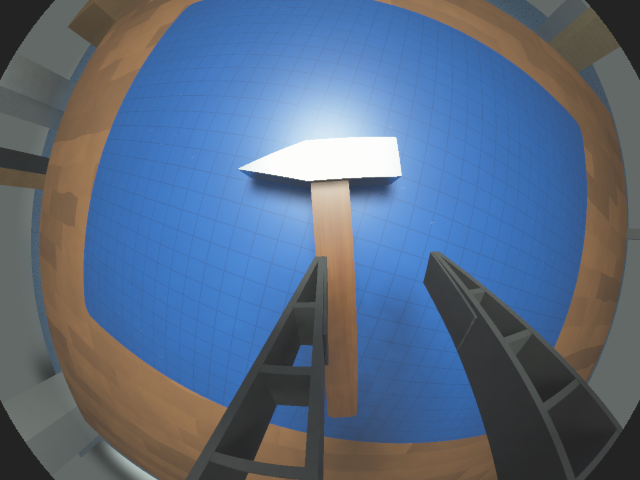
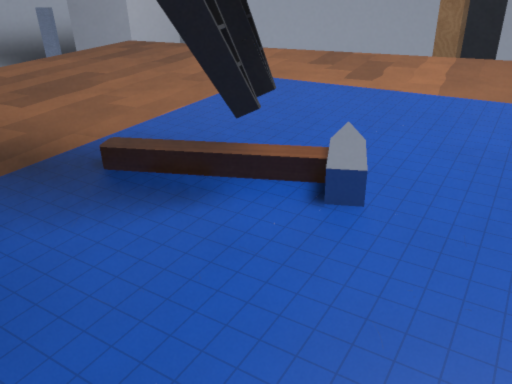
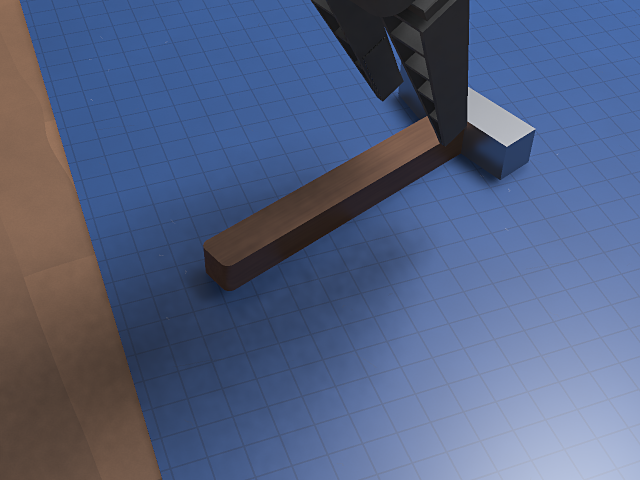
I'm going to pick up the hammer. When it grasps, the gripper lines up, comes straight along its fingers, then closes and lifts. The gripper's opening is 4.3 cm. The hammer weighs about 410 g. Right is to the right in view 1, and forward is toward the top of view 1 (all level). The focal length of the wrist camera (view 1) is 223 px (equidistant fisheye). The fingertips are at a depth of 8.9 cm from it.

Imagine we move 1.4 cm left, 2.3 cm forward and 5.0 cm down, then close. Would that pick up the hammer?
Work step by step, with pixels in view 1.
Open fingertips: (306, 221) and (373, 219)
Their height above the table: 0.7 cm
Way in: clear.
The fingers overlap it by 1.6 cm from their tips.
Width at the pads: 2.3 cm
Once gripped, the pads press on it head-on.
Weight: about 410 g
Center of mass: (334, 180)
The pads can hold that.
Answer: Yes
